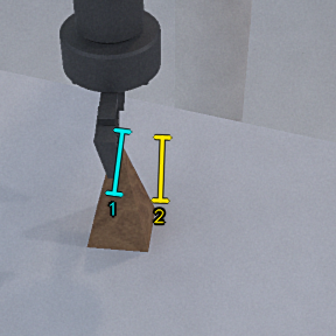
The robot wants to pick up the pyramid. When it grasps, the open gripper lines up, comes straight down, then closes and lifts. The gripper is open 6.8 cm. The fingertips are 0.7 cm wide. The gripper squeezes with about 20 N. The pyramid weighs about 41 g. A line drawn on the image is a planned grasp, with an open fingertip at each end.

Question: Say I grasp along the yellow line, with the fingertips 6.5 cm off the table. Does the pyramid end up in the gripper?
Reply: No.
